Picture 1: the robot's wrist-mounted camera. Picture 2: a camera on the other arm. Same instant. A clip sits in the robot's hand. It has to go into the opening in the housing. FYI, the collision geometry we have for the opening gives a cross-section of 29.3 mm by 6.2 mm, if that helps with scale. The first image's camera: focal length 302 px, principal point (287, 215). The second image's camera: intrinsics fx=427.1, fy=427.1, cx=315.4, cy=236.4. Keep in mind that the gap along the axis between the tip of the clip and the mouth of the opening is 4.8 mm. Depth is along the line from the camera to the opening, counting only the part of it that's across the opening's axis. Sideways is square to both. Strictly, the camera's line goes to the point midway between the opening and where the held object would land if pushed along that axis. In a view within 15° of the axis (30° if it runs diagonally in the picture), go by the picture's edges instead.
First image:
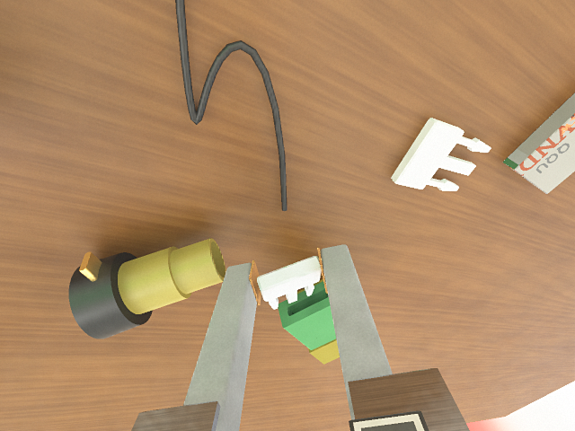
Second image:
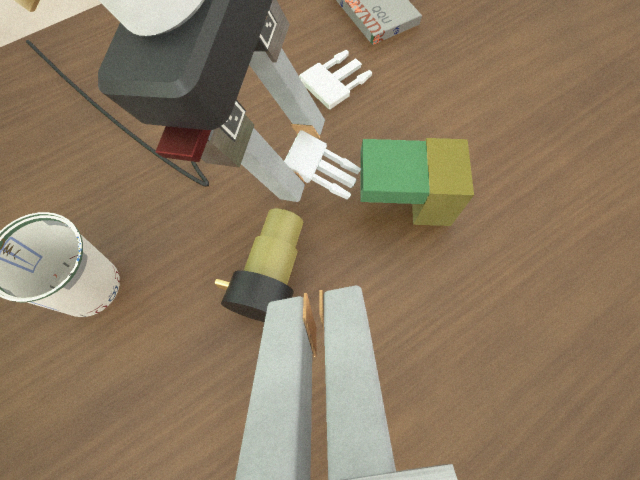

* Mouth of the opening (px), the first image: (308, 301)
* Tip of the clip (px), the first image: (291, 298)
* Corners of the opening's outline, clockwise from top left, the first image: (286, 308), (327, 287), (331, 295), (288, 316)
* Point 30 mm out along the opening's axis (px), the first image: (286, 278)
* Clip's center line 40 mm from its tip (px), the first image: (290, 278)
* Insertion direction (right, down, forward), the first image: [0.44, 0.61, 0.66]
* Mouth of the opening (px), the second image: (361, 170)
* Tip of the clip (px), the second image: (354, 183)
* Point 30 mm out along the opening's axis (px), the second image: (317, 168)
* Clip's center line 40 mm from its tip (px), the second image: (302, 154)
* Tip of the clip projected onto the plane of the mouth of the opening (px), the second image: (361, 184)
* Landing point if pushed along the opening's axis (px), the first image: (294, 301)
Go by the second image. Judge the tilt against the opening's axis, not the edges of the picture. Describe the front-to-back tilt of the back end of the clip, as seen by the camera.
Leaning toward the camera
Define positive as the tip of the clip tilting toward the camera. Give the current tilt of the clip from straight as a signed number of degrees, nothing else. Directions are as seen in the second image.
-7
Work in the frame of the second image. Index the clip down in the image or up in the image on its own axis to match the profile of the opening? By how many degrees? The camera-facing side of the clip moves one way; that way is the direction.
Down, 3°
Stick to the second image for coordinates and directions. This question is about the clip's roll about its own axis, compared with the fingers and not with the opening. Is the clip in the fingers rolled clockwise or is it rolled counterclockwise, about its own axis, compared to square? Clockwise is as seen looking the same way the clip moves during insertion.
Counterclockwise
